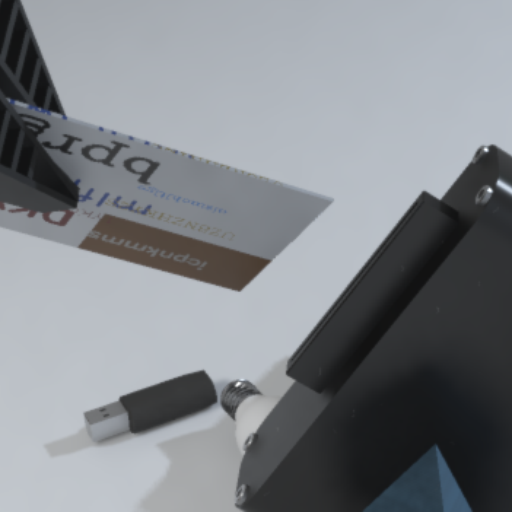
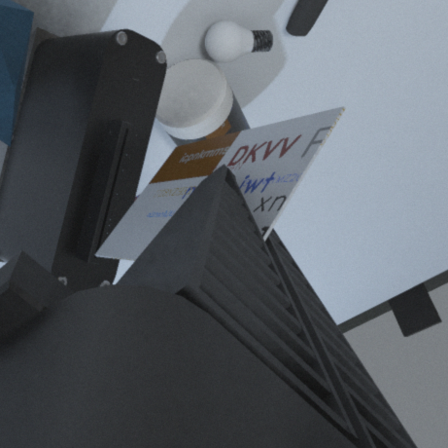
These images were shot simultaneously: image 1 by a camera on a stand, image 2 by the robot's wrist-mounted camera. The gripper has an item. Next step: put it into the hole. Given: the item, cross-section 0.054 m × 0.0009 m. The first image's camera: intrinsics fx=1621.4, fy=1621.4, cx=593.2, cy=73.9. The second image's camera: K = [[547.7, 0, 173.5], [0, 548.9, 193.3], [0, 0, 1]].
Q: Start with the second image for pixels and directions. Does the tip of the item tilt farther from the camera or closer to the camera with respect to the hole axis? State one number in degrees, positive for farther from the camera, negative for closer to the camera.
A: 12
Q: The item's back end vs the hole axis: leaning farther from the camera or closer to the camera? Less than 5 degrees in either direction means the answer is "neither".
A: closer
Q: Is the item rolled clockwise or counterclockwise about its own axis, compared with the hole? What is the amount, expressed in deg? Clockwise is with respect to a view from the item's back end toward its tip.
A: clockwise, 30 degrees
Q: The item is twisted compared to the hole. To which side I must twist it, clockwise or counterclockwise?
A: Counterclockwise
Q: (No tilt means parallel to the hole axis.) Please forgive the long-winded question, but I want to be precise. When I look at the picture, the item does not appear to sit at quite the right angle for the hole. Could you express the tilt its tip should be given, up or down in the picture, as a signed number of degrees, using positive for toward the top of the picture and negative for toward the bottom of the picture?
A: +9°
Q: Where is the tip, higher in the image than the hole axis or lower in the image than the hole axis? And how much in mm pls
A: higher, 0.4 mm
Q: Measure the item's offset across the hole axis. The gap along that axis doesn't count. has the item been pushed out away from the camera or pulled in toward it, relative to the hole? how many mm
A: pulled in toward the camera, 1.3 mm
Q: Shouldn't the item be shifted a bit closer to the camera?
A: No
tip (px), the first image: x=285, y=247
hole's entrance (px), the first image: x=353, y=283
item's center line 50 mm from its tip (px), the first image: x=82, y=189
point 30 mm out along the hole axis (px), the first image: x=249, y=221
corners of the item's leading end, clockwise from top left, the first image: x=243, y=286, x=331, y=201, x=331, y=204, x=242, y=290
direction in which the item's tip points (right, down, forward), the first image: [0.84, 0.31, 0.45]
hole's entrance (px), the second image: x=111, y=193
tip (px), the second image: x=137, y=198
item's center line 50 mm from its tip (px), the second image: x=213, y=191
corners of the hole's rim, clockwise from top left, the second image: x=125, y=130, x=128, y=131, x=97, y=256, x=94, y=255
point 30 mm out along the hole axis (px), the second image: x=157, y=205
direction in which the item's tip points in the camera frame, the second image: [-0.51, 0.05, 0.86]
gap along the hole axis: 19.4 mm
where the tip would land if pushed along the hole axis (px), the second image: x=109, y=191
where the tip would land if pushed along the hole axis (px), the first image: x=352, y=287
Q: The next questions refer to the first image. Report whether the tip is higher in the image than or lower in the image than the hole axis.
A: lower
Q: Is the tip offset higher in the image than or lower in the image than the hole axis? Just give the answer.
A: lower
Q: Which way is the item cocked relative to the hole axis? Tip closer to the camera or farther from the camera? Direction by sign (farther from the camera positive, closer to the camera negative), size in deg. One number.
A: 7
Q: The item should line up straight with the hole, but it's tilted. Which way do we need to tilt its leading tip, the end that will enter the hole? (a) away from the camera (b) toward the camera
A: b
